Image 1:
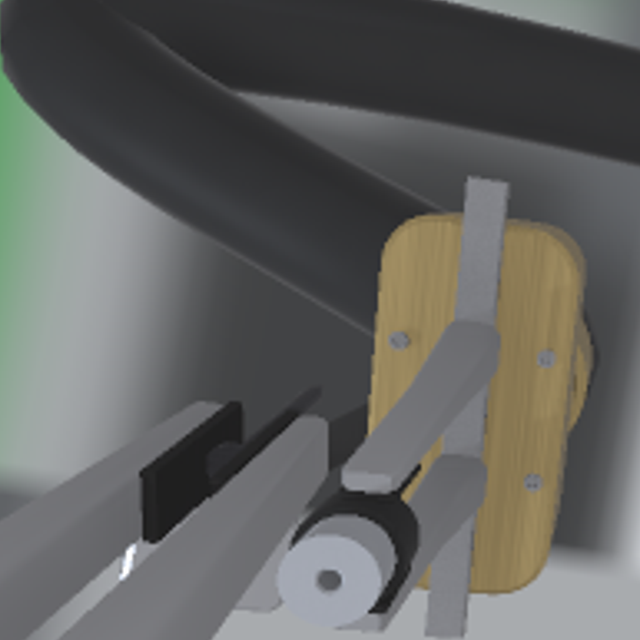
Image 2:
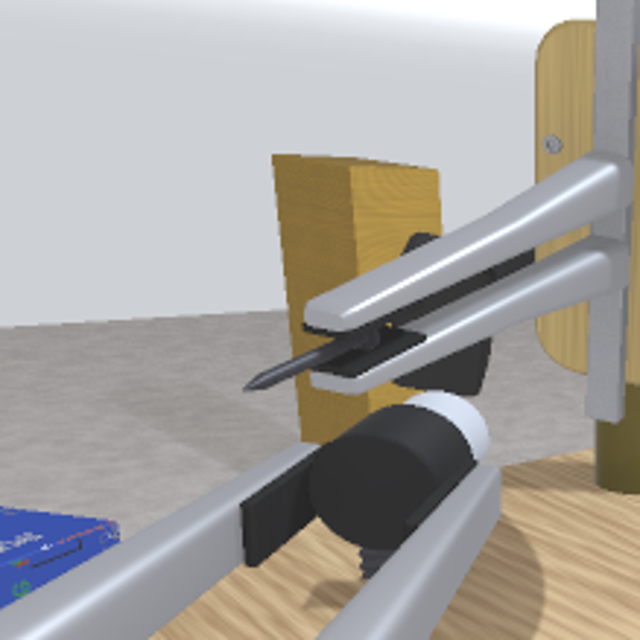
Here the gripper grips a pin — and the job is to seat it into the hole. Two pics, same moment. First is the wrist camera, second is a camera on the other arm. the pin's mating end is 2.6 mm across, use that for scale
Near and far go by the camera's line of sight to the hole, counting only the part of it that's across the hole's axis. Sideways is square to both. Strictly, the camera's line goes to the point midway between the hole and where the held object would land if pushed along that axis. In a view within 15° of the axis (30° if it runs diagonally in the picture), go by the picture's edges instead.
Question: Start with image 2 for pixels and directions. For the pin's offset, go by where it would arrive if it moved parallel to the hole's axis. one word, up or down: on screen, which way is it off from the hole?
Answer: up

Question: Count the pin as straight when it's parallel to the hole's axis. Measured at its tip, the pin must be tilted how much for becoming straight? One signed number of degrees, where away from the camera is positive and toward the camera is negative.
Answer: -11°

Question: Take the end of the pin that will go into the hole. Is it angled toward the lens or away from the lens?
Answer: Away from the lens

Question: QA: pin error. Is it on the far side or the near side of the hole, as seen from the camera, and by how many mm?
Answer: Far side, 20.1 mm

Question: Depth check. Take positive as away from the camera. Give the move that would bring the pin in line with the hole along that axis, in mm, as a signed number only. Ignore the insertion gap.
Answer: -20.1

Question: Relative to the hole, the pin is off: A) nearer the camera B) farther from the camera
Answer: B
